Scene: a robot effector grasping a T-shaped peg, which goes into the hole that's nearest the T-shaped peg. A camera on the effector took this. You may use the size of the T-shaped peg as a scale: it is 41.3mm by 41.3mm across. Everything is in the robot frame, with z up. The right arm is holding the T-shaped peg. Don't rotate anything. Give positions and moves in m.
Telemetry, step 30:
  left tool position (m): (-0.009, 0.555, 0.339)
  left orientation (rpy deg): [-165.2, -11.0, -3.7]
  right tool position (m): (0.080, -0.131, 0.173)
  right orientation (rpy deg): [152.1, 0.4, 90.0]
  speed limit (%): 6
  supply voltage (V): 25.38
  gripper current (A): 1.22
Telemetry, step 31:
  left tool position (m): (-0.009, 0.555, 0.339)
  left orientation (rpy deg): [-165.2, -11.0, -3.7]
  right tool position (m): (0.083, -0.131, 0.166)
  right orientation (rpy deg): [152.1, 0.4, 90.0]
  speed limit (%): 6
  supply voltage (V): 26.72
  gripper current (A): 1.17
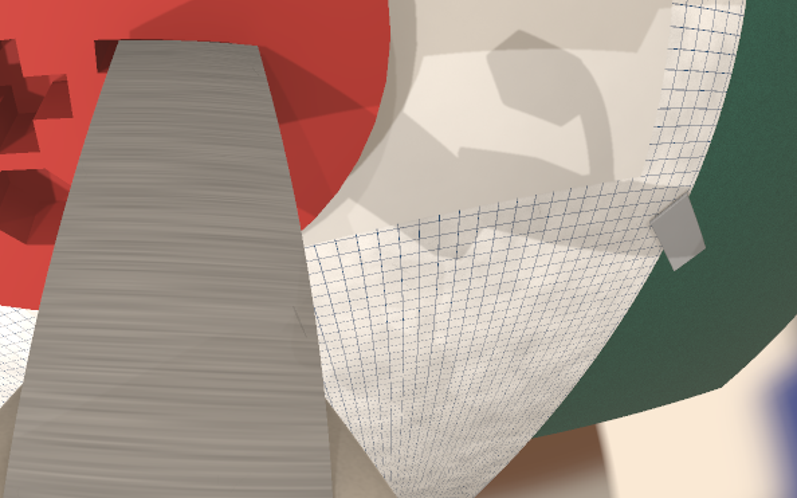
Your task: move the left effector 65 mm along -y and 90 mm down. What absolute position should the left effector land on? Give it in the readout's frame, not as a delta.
(-0.009, 0.490, 0.249)
